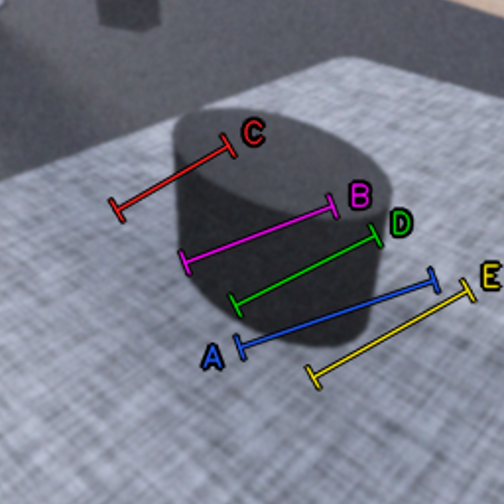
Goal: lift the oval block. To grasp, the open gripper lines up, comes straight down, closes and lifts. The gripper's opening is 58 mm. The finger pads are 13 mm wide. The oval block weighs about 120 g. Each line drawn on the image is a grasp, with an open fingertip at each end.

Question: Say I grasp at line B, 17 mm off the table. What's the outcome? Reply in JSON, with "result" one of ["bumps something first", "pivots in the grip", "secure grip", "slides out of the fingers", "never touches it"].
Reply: {"result": "secure grip"}
